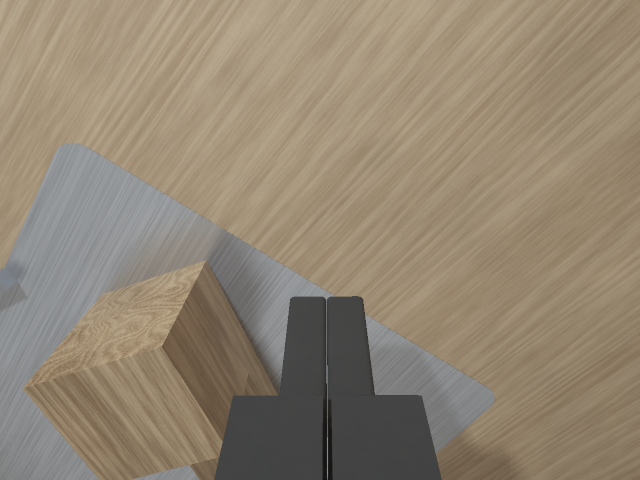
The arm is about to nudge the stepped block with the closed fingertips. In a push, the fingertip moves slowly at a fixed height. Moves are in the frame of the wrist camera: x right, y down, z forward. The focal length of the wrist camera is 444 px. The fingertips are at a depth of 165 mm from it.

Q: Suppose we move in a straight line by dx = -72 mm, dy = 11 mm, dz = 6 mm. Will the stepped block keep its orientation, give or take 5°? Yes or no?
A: No

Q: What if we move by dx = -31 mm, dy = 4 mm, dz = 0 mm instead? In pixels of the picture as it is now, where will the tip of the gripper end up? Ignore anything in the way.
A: (242, 322)

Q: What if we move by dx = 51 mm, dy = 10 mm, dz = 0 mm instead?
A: (463, 338)

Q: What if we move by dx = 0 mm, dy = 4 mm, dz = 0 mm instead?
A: (326, 322)

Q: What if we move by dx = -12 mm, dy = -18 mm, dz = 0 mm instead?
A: (295, 263)
